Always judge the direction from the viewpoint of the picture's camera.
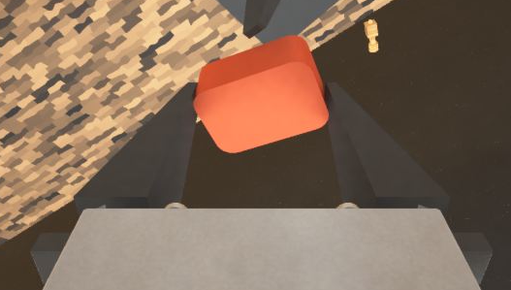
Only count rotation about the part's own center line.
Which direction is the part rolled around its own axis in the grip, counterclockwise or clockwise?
Counterclockwise

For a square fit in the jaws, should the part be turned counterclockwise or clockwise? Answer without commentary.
Clockwise
